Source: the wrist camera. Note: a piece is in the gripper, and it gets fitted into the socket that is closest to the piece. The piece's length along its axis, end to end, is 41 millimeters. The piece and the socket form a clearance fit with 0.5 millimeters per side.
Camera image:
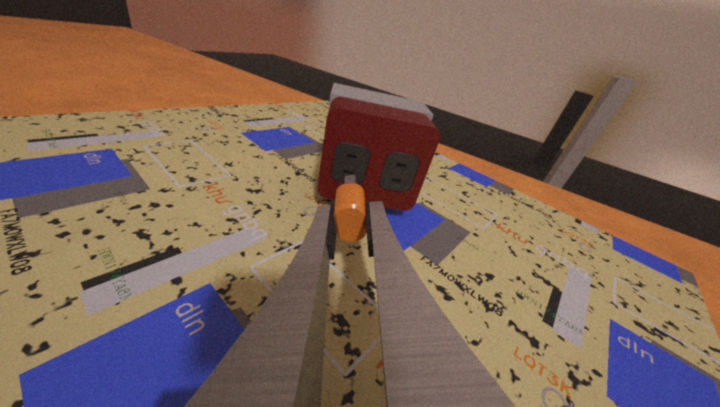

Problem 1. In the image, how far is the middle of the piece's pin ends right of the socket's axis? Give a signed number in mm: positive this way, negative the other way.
+1.0
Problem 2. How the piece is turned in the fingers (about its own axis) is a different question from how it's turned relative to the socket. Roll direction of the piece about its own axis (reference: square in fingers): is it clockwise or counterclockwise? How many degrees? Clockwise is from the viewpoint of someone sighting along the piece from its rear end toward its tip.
0°
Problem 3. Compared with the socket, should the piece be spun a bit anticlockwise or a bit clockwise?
clockwise
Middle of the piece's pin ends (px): (351, 184)
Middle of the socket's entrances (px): (350, 164)
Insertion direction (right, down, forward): [-0.02, -0.56, 0.83]
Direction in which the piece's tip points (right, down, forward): [-0.02, -0.56, 0.83]
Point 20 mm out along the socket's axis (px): (349, 177)
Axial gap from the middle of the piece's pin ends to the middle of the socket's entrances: 26.9 mm
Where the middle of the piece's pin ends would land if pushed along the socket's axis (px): (351, 166)
